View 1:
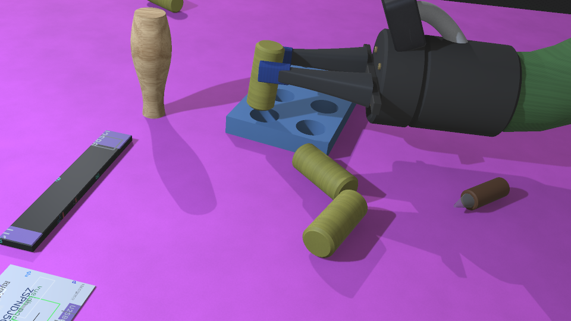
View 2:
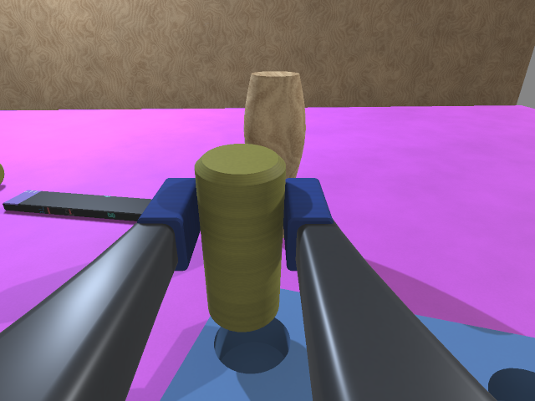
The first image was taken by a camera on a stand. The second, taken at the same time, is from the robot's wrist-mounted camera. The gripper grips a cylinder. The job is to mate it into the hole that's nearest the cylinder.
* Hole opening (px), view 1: (264,114)
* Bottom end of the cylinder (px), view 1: (260,105)
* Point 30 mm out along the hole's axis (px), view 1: (267,83)
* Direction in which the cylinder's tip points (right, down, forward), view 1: [-0.18, 0.82, 0.55]
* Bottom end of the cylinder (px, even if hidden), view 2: (244,306)
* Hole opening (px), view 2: (252,340)
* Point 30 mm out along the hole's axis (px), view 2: (250,267)
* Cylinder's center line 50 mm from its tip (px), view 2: (240,172)
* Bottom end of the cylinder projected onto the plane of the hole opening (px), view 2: (244,329)
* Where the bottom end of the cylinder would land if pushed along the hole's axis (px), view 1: (259,115)
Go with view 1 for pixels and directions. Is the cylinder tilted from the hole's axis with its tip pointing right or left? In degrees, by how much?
Left, 4°
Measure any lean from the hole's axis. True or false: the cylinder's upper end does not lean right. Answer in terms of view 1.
false
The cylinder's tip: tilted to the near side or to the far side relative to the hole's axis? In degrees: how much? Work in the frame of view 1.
Near side, 1°
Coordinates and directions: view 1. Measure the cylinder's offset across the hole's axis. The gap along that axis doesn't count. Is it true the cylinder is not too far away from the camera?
Yes
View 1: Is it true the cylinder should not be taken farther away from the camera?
No
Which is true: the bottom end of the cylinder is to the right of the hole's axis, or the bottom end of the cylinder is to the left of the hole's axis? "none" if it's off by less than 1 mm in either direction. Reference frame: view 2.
Left
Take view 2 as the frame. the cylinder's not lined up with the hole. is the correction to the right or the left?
to the right
